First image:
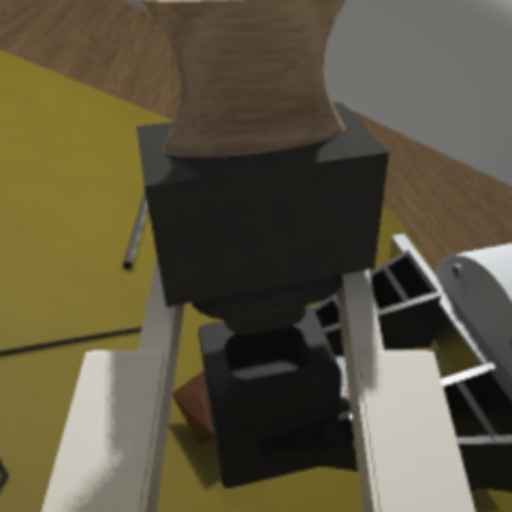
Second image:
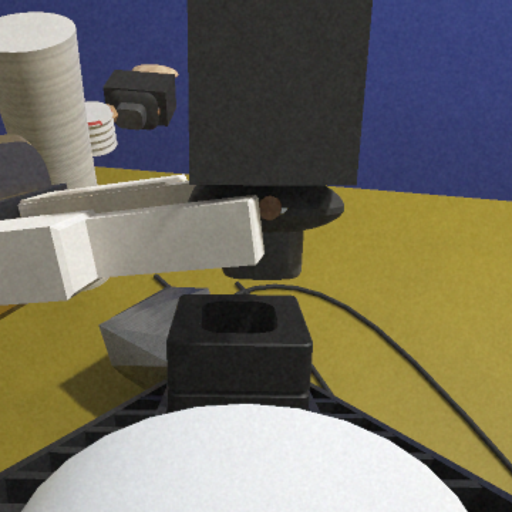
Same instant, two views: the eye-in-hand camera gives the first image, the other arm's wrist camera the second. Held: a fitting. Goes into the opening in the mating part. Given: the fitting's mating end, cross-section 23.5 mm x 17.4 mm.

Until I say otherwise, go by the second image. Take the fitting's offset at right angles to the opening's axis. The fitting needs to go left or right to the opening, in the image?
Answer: Left
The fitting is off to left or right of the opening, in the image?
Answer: Right
